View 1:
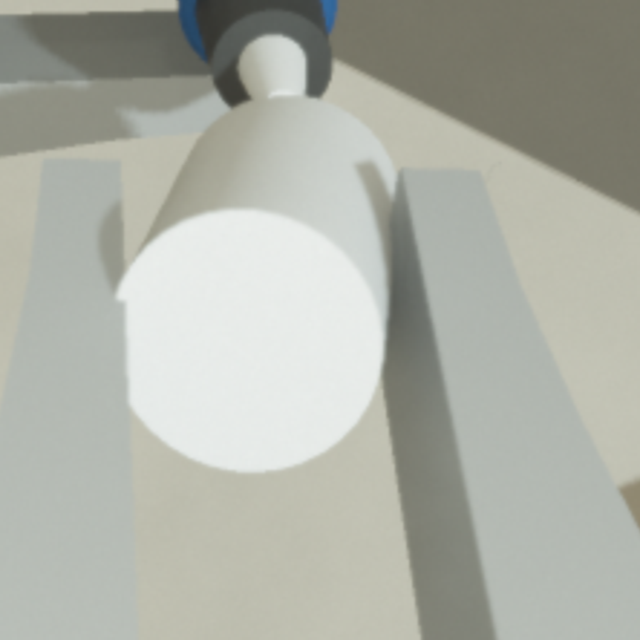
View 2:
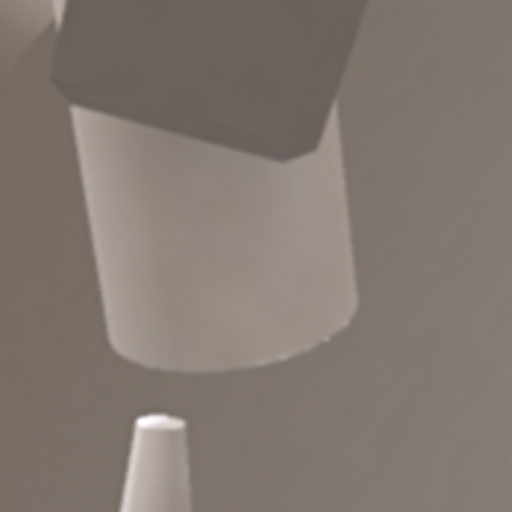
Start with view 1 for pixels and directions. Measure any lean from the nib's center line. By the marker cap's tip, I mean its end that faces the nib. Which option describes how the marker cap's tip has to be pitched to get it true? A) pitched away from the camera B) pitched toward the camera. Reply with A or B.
B

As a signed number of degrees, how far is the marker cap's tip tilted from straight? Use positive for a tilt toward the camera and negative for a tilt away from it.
-13°

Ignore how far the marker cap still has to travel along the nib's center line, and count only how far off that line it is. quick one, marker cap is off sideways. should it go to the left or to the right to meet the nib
to the right

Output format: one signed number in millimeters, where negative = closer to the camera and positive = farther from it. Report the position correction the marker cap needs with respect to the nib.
-4.1

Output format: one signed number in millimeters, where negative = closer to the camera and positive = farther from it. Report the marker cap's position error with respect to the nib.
4.1

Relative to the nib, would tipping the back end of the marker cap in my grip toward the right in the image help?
Yes
